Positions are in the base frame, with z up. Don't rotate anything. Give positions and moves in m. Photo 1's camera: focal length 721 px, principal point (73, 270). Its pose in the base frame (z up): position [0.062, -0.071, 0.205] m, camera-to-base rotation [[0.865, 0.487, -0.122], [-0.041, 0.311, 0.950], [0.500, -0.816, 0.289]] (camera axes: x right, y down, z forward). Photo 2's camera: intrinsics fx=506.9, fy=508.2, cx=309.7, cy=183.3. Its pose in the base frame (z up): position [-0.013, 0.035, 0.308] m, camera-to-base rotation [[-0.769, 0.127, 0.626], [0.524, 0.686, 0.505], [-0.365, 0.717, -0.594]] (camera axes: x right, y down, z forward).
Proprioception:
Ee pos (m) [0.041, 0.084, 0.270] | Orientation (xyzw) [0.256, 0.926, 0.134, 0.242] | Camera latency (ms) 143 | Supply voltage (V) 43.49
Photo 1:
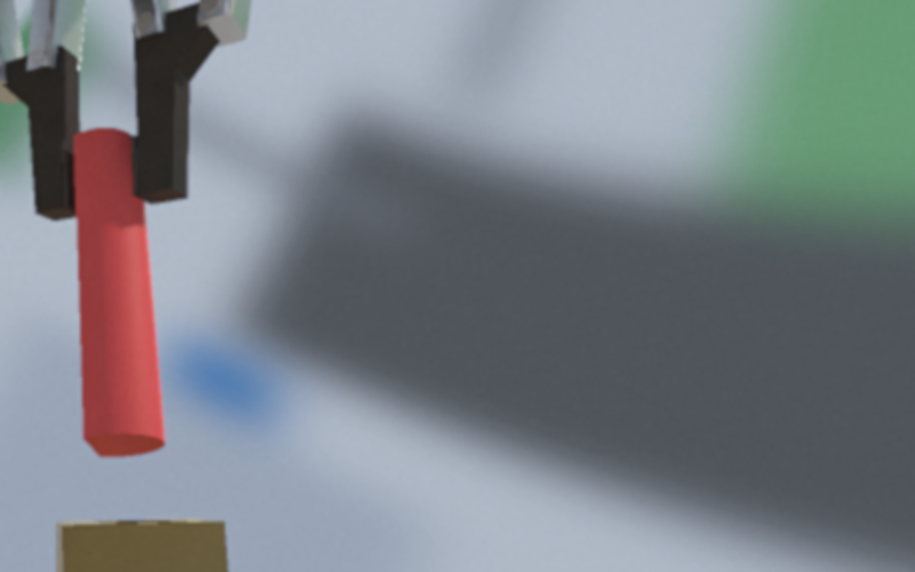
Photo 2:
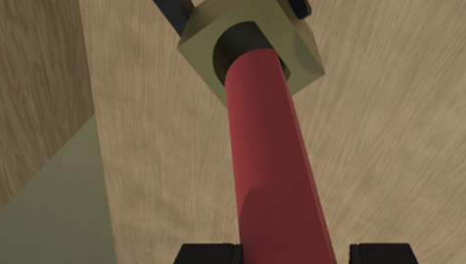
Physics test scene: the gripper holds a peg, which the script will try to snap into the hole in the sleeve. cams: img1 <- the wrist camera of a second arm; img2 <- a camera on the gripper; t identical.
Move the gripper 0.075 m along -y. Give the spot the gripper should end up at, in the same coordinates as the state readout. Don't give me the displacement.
[0.041, 0.009, 0.270]
